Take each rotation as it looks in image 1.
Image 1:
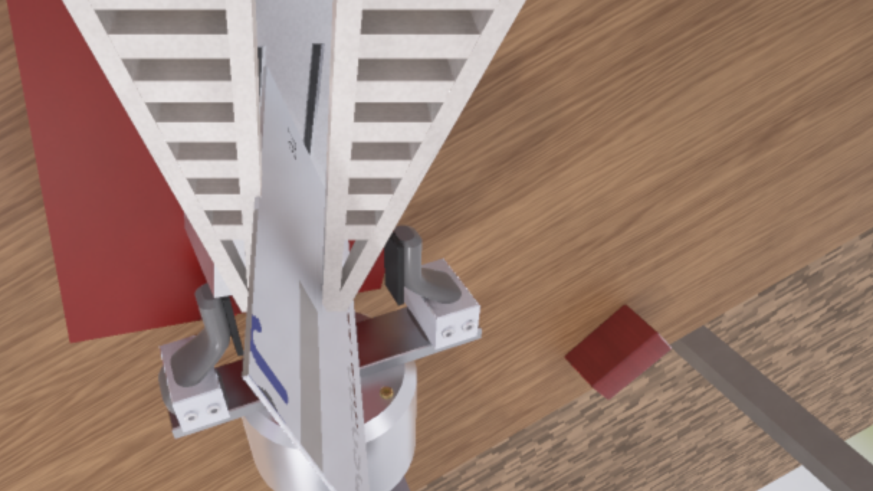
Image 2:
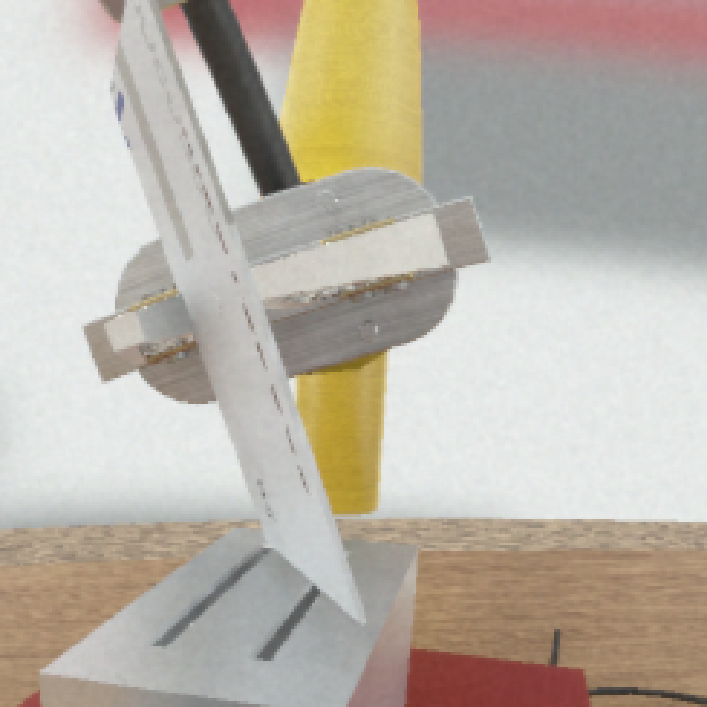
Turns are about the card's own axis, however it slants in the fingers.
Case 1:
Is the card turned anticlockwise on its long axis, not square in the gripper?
yes
